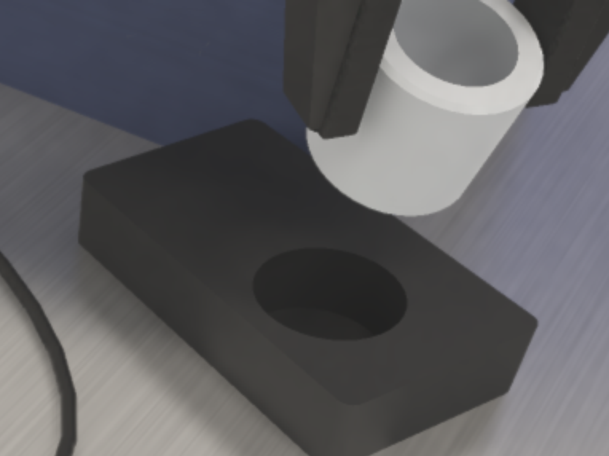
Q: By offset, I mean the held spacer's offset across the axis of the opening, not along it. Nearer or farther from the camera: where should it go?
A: farther

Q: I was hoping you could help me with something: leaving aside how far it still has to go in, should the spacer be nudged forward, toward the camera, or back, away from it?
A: back

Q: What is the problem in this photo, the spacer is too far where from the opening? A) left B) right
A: B

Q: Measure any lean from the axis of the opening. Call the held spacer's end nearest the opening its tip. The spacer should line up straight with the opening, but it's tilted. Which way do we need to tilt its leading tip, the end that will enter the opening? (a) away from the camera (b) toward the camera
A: b

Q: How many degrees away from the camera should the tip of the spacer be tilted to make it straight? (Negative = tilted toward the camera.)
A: -13°

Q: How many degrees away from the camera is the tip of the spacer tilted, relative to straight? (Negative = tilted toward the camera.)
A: 13°

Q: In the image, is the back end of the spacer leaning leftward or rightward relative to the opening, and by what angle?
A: Rightward, 13°

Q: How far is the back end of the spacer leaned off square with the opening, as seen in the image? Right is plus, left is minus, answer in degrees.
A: 13°
